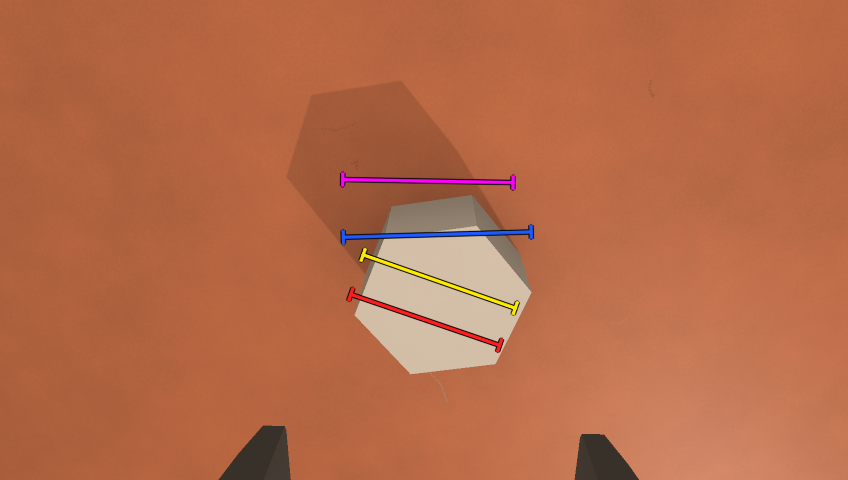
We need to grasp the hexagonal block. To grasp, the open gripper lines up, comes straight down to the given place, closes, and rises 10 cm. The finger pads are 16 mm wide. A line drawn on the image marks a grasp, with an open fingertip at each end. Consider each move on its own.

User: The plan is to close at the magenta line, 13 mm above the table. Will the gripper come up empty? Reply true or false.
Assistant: true

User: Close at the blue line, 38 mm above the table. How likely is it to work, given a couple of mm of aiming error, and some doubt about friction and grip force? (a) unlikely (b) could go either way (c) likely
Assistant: a

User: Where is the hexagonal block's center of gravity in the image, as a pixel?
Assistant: [441, 282]
